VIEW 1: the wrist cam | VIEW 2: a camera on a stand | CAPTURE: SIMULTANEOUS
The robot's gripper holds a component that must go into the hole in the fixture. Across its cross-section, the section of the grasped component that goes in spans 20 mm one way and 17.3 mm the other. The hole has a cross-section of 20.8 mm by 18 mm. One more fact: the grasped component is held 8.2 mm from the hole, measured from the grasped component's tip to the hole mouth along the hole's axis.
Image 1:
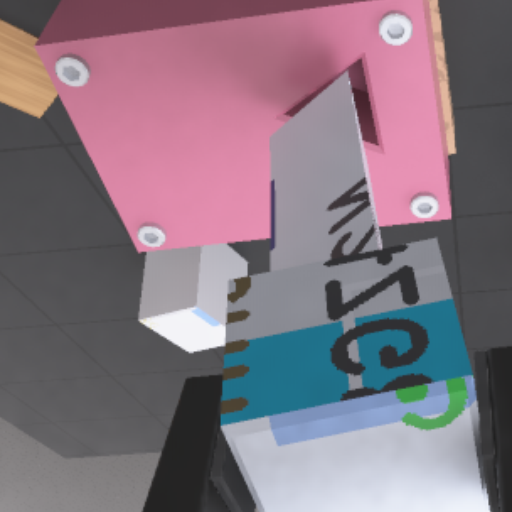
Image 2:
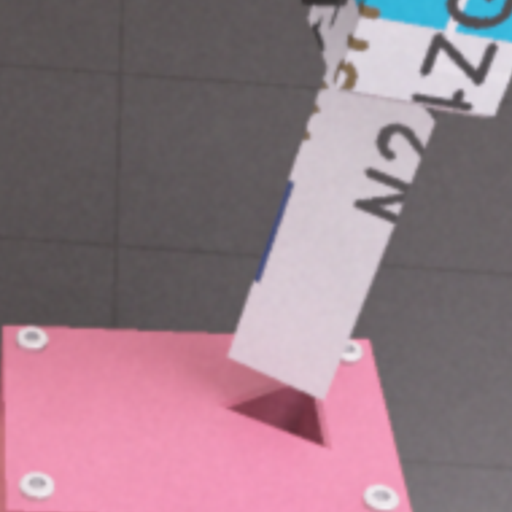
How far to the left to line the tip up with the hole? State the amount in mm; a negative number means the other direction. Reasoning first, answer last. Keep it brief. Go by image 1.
Tip at [328, 124], hole at [341, 109]
Gap along the axis ≈ 8.2 mm
Pushed straight in, it lands at [331, 100]
Its miss has a component of 10.7 px to the left
Scale that way ≈ 5.03 px/mm
Offset = 10.7 / 5.03 = 2.1 mm
Final answer: -2.1

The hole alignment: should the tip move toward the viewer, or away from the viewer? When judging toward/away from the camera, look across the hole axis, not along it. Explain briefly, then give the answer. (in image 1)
Image 1: tip at [328, 124], hole at [341, 109]
Image 2: tip at [286, 365], hole at [287, 407]
Let g be the gap along the axis, d the offset away from image 1's camera, and s the offset to the right in image 1
s ≈ -2.1 mm
In image 1 it looks 3.0 mm out along the axis: 0.55 g + 0.83 d + 0.01 s = 3.0
In image 2 it looks 7.6 mm out along the axis: 0.78 g - 0.63 d - 0.01 s = 7.6
Solving: g = 8.2 mm, d = -1.8 mm
Final answer: away

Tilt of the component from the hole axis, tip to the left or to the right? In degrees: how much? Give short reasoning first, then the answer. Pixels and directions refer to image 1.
Tip at [328, 124]
50 mm back along its center line: [347, 285]
If it were straight, that would be at [307, 316]
The difference has a component of 36.6 px to the right
At about 6.73 px/mm, that's 36.6 / 6.73 = 5.4 mm
Its tail end leans asin(5.4 / 50) = 6° that way, so its tip points to the left
Final answer: 6° left

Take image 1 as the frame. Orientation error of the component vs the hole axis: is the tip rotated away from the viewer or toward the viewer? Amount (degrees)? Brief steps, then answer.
Tip at [328, 124]
50 mm back along its center line: [347, 285]
If it were straight, that would be at [307, 316]
The difference has a component of 30.6 px toward the viewer
At about 4.63 px/mm, that's 30.6 / 4.63 = 6.6 mm
Its tail end leans asin(6.6 / 50) = 8° that way, so its tip points away from the viewer
Final answer: 8° away
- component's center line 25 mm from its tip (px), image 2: [328, 252]
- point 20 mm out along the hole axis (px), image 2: [307, 324]
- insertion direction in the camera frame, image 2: [-0.04, 0.68, 0.73]
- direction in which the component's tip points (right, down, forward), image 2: [-0.18, 0.74, 0.65]
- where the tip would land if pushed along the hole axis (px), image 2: [278, 398]
